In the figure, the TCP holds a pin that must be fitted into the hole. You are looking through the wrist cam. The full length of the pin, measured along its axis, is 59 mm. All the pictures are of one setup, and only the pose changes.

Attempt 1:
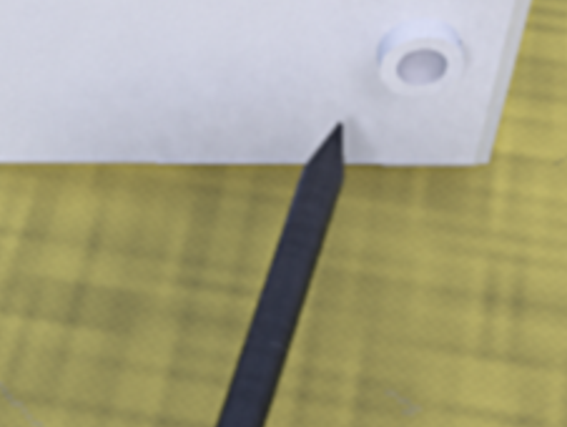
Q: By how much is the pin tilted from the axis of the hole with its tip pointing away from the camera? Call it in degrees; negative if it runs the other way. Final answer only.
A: -1.8
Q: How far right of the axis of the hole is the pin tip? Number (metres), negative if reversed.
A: -0.007
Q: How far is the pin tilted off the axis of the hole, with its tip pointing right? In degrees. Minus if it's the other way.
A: 18.7
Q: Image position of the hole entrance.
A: (421, 67)
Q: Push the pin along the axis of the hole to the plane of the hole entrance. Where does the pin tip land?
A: (339, 116)
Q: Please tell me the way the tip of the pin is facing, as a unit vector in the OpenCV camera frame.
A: [0.31, -0.81, 0.50]

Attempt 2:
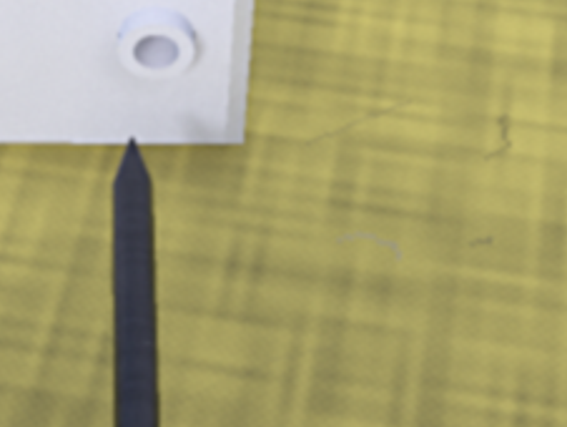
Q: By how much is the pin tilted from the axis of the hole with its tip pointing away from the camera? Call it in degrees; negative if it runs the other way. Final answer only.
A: 0.0
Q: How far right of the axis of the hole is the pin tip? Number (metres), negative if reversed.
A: -0.002
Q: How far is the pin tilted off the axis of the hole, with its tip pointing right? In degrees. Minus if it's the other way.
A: -1.3
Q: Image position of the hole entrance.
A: (156, 52)
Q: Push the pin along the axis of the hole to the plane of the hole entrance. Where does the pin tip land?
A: (132, 70)
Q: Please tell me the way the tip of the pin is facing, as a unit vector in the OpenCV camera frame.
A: [-0.02, -0.79, 0.61]
